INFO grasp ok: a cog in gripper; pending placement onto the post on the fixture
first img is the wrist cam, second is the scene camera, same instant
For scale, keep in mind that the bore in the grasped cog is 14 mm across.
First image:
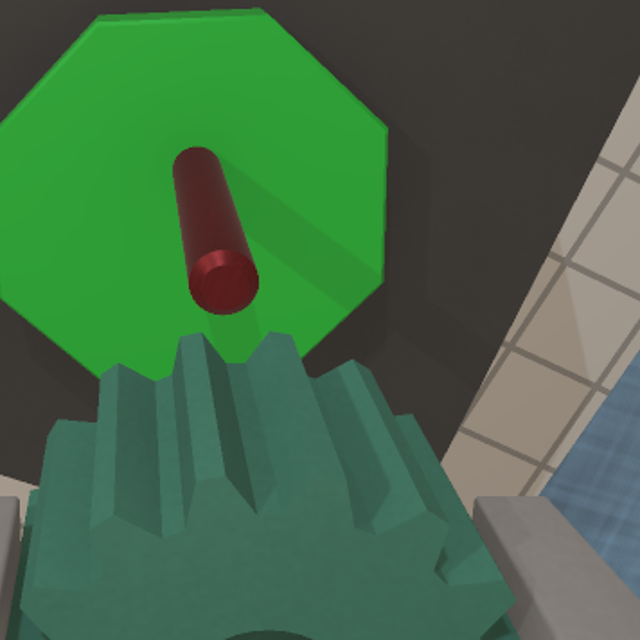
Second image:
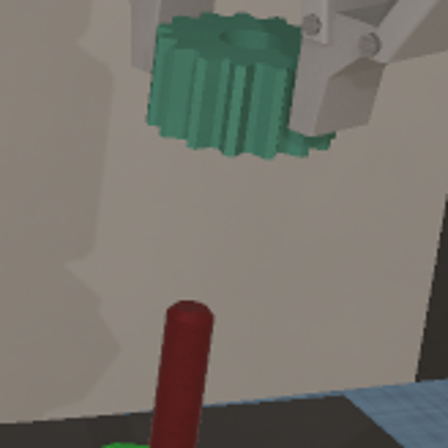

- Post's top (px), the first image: (225, 287)
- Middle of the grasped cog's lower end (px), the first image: (233, 515)
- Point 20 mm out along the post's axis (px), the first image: (242, 358)
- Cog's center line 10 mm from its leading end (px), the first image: (247, 597)
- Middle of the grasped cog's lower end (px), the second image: (239, 127)
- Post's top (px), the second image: (191, 306)
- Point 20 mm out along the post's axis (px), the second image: (202, 224)
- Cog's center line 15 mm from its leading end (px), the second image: (248, 61)
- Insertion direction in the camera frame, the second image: [-0.05, 0.92, 0.39]
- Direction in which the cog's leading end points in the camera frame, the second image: [-0.05, 0.92, 0.39]
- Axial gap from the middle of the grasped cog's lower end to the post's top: 0.0434 m
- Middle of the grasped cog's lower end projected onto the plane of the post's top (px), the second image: (214, 309)
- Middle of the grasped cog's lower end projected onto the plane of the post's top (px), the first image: (199, 309)
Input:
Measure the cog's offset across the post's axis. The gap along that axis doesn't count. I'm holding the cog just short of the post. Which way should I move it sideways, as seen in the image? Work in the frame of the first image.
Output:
Right.
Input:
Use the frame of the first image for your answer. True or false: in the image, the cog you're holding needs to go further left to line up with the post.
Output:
False
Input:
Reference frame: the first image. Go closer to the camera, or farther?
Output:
Closer.
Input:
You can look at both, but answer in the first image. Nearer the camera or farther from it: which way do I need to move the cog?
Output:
Nearer the camera.
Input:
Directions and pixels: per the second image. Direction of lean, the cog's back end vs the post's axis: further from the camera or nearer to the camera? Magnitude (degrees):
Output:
0 deg
